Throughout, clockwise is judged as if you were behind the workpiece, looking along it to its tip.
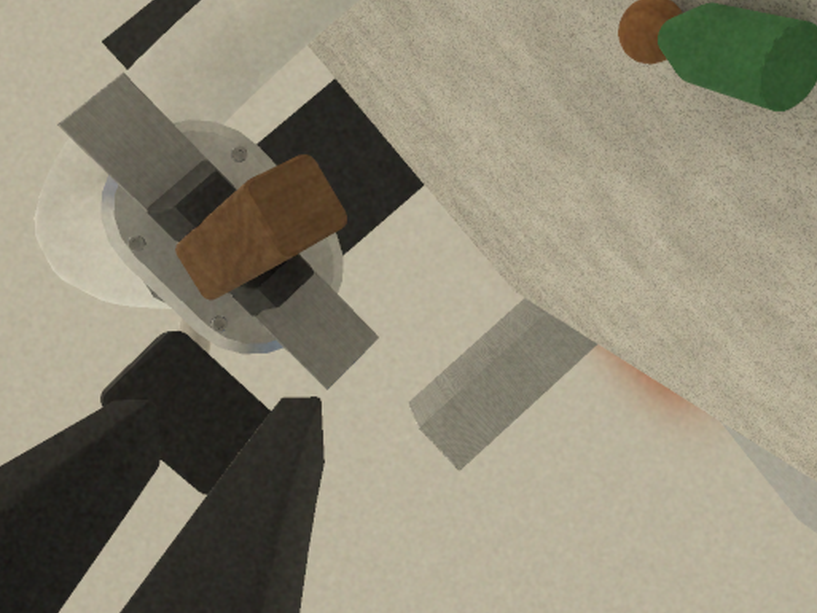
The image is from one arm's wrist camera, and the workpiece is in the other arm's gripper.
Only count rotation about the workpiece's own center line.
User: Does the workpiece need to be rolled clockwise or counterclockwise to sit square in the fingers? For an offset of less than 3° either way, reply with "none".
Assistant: Clockwise
